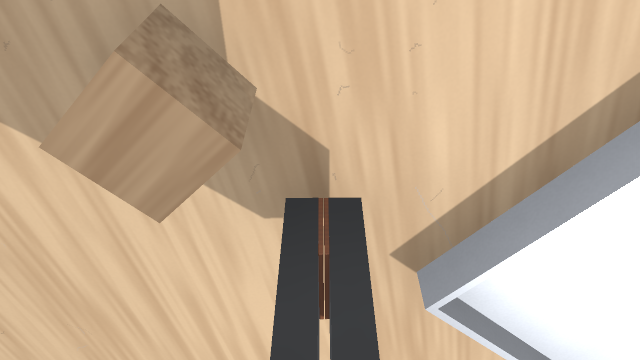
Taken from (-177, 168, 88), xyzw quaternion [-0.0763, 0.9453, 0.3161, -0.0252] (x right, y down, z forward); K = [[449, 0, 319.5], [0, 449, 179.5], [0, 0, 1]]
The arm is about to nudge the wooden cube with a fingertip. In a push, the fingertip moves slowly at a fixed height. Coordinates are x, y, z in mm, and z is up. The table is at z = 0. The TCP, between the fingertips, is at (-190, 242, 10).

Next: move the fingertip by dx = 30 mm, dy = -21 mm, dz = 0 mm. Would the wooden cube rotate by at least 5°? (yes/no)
no
